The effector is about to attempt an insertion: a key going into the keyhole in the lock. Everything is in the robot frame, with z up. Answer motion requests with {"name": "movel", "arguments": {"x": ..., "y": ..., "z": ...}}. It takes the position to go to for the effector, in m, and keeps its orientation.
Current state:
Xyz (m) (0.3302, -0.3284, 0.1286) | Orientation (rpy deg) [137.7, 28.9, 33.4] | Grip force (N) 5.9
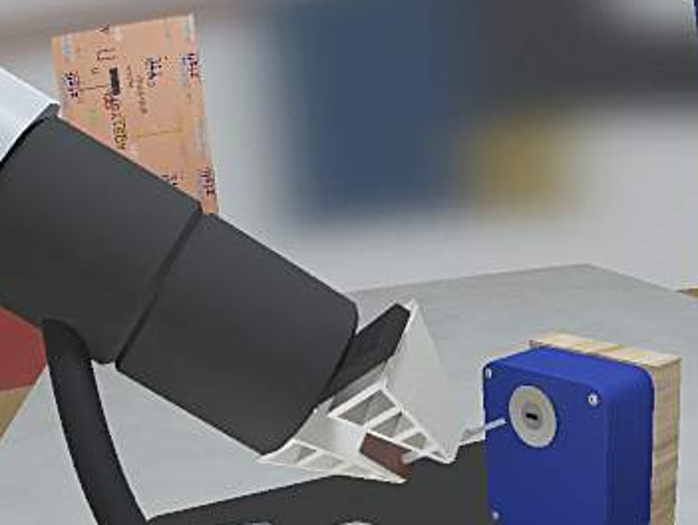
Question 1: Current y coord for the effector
-0.3284
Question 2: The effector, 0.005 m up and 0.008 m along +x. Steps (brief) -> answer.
Now at (0.3302, -0.3284, 0.1286)
Move by (0.0080, 0.0000, 0.0050)
x: 0.3302 + 0.0080 = 0.3382
y: -0.3284 + 0.0000 = -0.3284
z: 0.1286 + 0.0050 = 0.1336
So: {"name": "movel", "arguments": {"x": 0.3382, "y": -0.3284, "z": 0.1336}}
